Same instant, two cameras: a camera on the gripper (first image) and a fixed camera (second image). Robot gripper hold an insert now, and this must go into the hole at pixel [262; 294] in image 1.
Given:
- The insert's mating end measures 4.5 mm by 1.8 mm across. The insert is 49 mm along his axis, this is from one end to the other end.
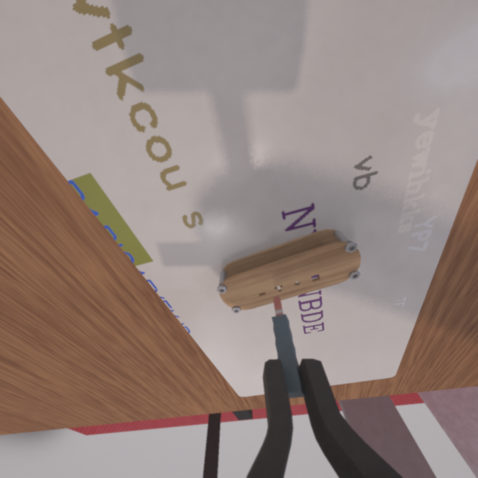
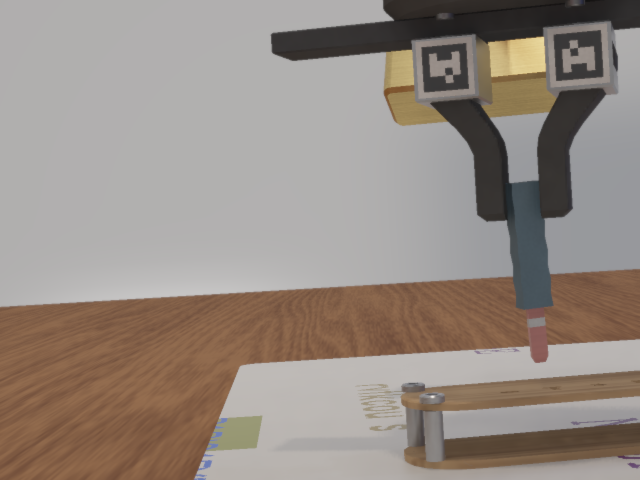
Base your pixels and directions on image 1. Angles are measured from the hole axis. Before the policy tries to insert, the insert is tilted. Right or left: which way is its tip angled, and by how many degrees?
Right, 3 degrees
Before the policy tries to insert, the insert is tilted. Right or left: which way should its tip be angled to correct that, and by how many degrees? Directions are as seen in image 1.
Left, 3 degrees
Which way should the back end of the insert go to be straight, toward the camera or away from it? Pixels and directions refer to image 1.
Toward the camera, by 2°.
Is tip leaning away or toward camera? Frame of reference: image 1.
toward
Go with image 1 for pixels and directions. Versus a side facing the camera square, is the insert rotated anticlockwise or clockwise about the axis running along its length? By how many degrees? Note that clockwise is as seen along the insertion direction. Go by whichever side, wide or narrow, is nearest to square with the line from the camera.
Unclear from this view: somewhere between 28 degrees clockwise and 25 degrees anticlockwise. I'd look again from closer, or from another side.
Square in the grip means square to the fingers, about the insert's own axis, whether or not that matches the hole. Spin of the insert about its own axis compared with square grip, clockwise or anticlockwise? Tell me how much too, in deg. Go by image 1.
Hard to tell from this view: probably between 2 degrees anticlockwise and 55 degrees anticlockwise. I'd look again from closer, or from another side.
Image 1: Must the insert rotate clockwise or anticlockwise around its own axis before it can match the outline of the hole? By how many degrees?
Hard to tell from this view: probably between 32 degrees clockwise and 21 degrees anticlockwise. I'd look again from closer, or from another side.
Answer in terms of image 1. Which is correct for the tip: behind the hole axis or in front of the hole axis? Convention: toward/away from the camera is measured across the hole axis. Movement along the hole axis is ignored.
In front
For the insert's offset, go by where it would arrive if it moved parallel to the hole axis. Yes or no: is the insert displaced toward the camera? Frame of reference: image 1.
Yes
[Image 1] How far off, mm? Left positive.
-9.0 mm
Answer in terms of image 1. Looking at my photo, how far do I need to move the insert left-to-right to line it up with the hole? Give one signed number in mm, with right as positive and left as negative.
-9.0 mm
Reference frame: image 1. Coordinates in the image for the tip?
(276, 296)
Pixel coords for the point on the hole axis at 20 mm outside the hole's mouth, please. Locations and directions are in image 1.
(266, 320)
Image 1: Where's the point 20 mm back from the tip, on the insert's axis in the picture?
(281, 327)
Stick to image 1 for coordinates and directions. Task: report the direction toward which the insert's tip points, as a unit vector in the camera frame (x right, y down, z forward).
[0.03, -0.56, 0.83]
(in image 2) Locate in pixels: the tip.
(540, 362)
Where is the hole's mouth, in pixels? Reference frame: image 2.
(509, 391)
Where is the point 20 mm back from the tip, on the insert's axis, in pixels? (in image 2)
(532, 288)
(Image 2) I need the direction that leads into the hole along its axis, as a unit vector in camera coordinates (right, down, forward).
[0.06, 1.00, 0.01]
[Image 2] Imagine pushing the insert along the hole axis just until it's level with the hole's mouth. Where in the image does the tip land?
(541, 388)
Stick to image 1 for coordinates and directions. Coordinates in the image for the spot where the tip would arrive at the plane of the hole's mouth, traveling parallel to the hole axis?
(274, 288)
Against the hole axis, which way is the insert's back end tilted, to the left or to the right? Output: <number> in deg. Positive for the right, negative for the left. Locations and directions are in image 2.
-3
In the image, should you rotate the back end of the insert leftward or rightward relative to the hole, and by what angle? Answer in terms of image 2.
Rightward, 3°
